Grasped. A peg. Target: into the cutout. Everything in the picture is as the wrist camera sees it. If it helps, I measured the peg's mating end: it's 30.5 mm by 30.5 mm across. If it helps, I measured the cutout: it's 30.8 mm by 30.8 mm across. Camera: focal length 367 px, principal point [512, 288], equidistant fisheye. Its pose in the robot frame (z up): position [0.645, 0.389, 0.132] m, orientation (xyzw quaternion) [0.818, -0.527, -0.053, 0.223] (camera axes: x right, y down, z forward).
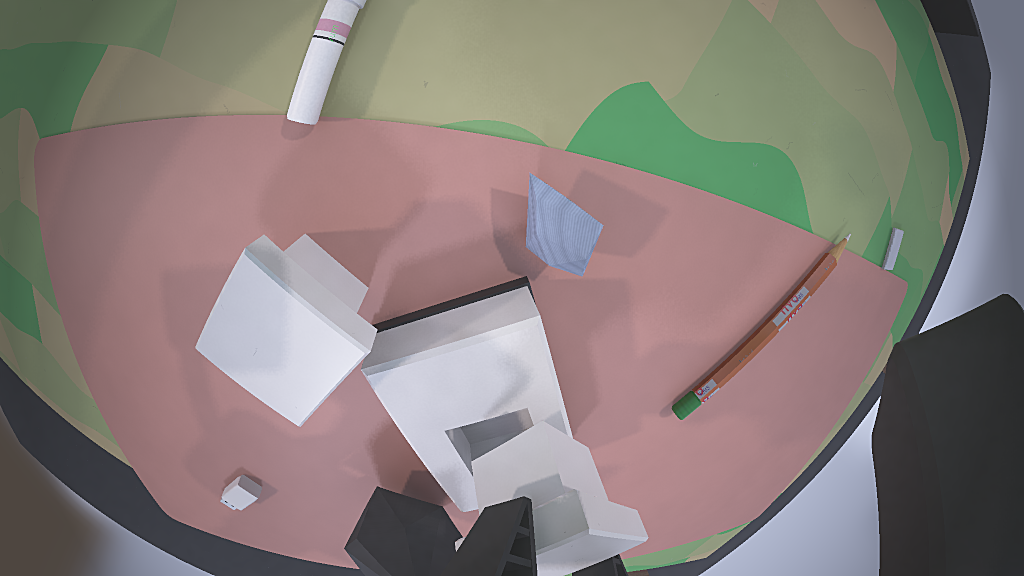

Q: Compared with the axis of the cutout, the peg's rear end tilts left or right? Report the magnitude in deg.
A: Right, 1 degree
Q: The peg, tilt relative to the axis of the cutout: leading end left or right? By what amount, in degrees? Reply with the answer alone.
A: Left, 1 degree
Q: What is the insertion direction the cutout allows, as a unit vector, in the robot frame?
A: [0.00, 0.00, -1.00]
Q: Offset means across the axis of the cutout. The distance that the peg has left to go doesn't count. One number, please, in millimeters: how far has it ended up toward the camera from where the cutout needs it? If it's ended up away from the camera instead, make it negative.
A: +2.6 mm
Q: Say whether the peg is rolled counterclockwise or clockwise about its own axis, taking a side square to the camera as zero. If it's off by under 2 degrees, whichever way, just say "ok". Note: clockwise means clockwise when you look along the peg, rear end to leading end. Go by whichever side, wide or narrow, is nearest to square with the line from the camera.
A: Counterclockwise
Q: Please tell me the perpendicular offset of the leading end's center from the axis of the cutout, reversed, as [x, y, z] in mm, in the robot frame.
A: [-8.6, 8.1, 0.0]
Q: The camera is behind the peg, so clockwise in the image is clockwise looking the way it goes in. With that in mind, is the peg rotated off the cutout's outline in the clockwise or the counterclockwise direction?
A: It's rotated off in the counterclockwise direction.
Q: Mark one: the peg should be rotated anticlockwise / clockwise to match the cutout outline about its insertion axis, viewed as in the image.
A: clockwise
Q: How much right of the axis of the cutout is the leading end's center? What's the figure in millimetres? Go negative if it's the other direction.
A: 11.5
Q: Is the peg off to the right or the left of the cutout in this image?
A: The right
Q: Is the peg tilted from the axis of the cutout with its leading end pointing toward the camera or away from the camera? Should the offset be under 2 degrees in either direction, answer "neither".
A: Toward
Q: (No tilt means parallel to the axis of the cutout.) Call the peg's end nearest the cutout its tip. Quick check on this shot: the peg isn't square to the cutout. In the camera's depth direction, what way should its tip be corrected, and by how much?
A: Away from the camera, 9°
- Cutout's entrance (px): [497, 445]
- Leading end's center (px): [532, 455]
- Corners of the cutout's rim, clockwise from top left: [444, 430], [527, 407], [545, 456], [472, 476]
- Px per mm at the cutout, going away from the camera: 1.7
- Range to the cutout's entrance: 14.2 cm
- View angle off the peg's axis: 61 degrees
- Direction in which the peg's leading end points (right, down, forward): [-0.19, -0.55, 0.82]
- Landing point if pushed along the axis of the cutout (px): [527, 435]
